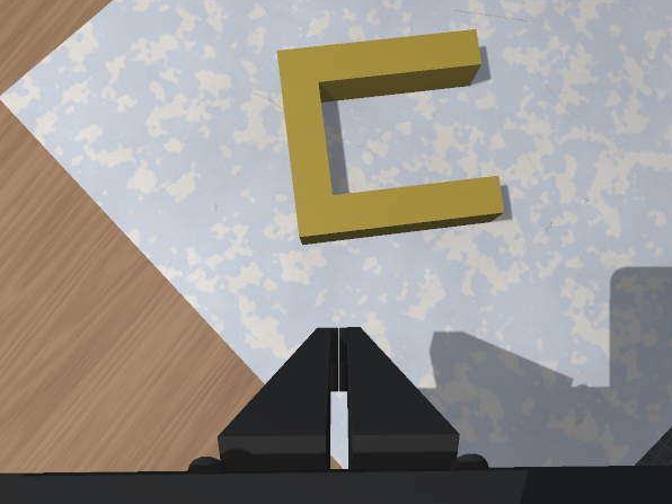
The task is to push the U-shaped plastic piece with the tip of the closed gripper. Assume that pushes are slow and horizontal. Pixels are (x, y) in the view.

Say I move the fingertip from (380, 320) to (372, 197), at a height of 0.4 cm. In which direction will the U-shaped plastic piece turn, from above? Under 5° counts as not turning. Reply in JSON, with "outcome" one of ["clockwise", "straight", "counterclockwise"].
{"outcome": "straight"}
